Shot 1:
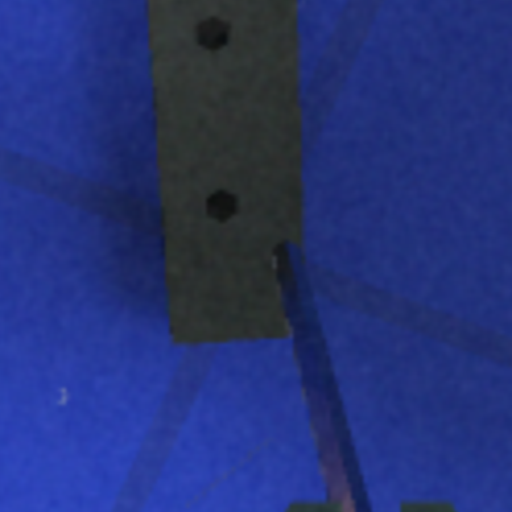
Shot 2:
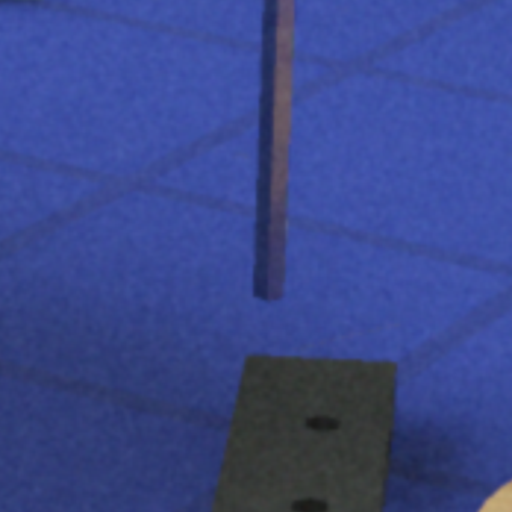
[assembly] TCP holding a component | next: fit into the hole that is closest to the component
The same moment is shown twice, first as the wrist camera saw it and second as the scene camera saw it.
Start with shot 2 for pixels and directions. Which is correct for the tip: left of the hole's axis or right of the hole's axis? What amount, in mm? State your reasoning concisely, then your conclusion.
Tip at [268, 294], hole at [322, 423]
Gap along the axis ≈ 13.9 mm
Pushed straight in, it lands at [265, 419]
Its miss has a component of 57.1 px left
Scale that way ≈ 9.68 px/mm
Offset = 57.1 / 9.68 = 5.9 mm
=> left, 5.9 mm

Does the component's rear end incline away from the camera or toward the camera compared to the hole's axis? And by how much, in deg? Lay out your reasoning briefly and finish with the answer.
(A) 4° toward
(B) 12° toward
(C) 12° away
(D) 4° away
If it were straight, the component would be seen about 68° from end-on
It's seen about 64° from end-on
Its rear end leans 68 - 64 = 4° toward the camera, so its tip points away from the camera
=> A

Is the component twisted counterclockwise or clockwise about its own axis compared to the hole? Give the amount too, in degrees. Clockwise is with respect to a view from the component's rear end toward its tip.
Unclear from this view: probably between 17° clockwise and 17° counterclockwise. I'd look again from closer, or from another side.
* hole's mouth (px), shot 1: [221, 205]
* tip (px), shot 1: [286, 254]
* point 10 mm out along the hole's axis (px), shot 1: [229, 241]
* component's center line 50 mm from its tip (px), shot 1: [336, 454]
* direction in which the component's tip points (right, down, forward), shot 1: [-0.14, -0.45, 0.88]
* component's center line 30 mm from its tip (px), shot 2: [278, 19]
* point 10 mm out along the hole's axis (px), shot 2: [325, 334]
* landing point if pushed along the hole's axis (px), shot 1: [272, 204]
